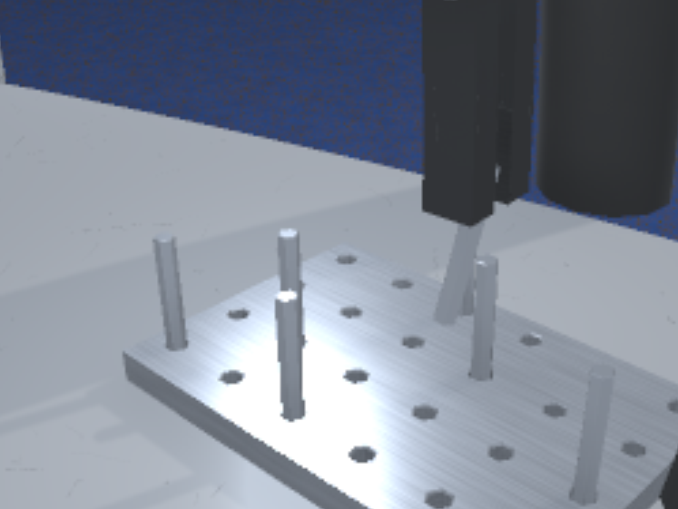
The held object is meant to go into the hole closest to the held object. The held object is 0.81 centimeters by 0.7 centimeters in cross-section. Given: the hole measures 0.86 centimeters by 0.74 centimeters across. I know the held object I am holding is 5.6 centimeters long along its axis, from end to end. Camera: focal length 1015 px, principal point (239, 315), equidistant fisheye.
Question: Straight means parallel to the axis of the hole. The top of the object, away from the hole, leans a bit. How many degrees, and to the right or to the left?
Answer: 12° to the right
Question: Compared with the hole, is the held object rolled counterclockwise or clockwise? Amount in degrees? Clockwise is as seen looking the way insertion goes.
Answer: Can't tell exactly from this view: somewhere between 28 degrees clockwise and 18 degrees counterclockwise. I'd look again from closer, or from another side.
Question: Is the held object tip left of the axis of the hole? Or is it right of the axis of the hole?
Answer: right
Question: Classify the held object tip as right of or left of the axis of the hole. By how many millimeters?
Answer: 5.3 mm right
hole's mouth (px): (425, 412)
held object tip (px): (444, 319)
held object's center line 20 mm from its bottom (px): (459, 267)
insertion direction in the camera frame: [0.07, 0.86, 0.51]
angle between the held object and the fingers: 12 degrees
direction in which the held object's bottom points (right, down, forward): [-0.11, 0.79, 0.60]
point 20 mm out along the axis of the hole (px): (426, 362)
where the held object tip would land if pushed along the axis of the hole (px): (440, 418)
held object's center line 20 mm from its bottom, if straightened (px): (446, 263)
